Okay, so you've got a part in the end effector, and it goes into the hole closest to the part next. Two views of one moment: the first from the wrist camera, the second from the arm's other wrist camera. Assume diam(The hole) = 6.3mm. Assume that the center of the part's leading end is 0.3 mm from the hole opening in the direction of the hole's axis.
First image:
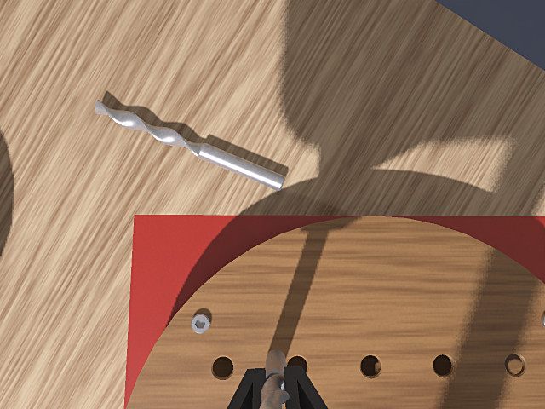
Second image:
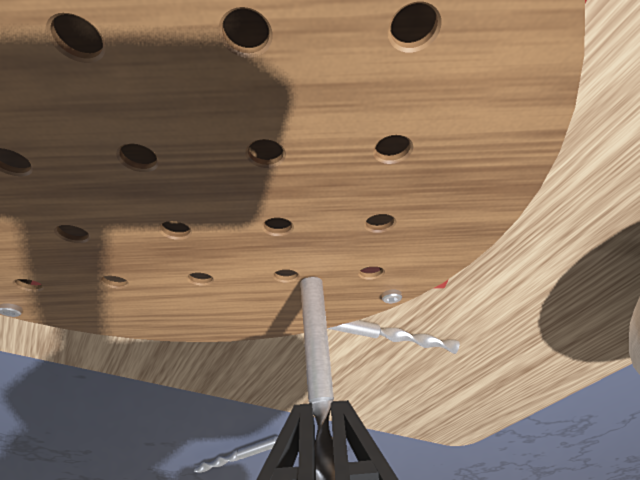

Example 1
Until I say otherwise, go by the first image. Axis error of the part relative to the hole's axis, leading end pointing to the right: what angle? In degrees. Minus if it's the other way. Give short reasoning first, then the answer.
Leading end at [275, 358]
30 mm back along its center line: [275, 381]
If it were straight, that would be at [281, 381]
The difference has a component of 6.6 px to the left
At about 4.25 px/mm, that's 6.6 / 4.25 = 1.6 mm
Its tail end leans asin(1.6 / 30) = 3° that way, so its leading end points to the right
Answer: 3

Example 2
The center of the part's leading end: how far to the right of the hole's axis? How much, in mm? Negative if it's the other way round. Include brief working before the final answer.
Leading end at [275, 358], hole at [297, 367]
Gap along the axis ≈ 0.3 mm
Pushed straight in, it lands at [275, 358]
Its miss has a component of 21.7 px to the left
Scale that way ≈ 3.29 px/mm
Offset = 21.7 / 3.29 = 6.6 mm
Answer: -6.6
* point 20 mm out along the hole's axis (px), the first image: [305, 382]
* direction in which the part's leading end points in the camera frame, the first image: [0.01, 0.17, 0.99]
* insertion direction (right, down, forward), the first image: [-0.04, 0.17, 0.98]
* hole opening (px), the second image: [286, 276]
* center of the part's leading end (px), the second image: [311, 280]
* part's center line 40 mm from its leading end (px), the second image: [324, 443]
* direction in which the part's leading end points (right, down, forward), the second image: [-0.08, -0.83, 0.55]
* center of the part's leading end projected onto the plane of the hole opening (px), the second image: [311, 279]

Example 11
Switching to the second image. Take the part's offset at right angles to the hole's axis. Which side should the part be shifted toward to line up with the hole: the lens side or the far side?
the lens side

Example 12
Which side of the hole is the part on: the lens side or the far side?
the far side
